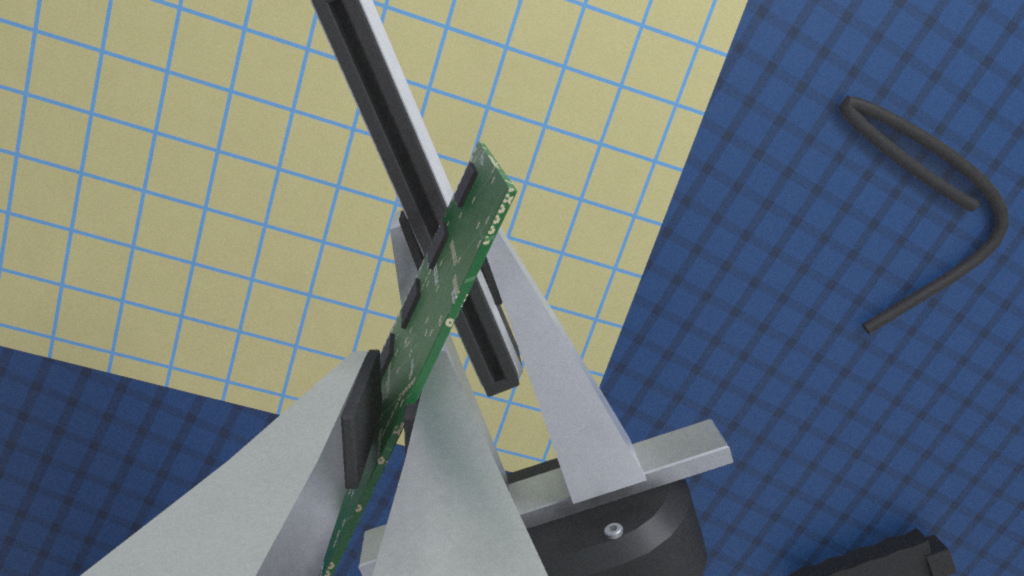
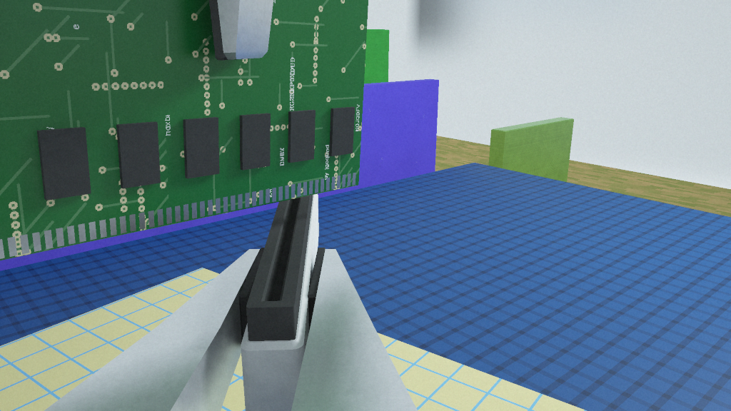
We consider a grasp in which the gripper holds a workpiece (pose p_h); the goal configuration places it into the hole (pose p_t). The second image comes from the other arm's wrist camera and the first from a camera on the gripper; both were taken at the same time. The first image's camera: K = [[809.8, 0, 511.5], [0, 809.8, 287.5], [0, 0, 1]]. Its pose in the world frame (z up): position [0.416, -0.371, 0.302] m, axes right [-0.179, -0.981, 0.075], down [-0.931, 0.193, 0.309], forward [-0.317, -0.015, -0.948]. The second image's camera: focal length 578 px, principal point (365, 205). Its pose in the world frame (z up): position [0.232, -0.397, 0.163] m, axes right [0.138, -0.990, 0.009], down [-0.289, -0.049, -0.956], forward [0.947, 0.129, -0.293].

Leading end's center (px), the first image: (394, 329)
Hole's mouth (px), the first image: (423, 206)
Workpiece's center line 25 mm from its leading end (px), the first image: (392, 371)
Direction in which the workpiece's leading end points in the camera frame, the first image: [-0.12, -0.29, 0.95]
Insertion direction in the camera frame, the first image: [-0.07, -0.31, 0.95]
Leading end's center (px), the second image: (206, 216)
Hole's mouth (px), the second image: (290, 218)
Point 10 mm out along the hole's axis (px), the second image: (288, 183)
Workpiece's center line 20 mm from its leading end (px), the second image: (204, 129)
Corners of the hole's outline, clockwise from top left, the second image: (295, 175), (304, 175), (279, 296), (264, 297)
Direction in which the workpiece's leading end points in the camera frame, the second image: [-0.05, 0.96, 0.29]
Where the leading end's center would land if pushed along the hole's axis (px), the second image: (209, 251)
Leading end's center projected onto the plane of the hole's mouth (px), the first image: (397, 317)
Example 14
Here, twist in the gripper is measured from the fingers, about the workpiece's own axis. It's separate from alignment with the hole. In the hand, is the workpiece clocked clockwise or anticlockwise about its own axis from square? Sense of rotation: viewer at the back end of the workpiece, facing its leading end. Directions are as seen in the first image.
Clockwise
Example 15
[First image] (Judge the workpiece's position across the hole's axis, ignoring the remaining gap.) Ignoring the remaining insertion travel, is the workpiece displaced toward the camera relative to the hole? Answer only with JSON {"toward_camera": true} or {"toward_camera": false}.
{"toward_camera": false}
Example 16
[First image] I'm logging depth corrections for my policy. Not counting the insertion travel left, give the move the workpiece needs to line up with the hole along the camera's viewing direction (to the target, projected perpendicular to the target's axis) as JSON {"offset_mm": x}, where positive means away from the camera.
{"offset_mm": -29}
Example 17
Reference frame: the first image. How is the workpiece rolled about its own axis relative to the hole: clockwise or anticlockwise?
Clockwise
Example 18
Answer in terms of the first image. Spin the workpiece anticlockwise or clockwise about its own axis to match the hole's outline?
Anticlockwise
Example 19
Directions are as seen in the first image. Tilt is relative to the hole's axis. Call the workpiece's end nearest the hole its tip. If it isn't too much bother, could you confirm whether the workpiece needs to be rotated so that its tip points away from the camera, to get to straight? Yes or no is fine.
No
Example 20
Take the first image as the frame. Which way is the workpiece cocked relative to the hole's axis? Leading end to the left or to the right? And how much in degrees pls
Left, 2.6°
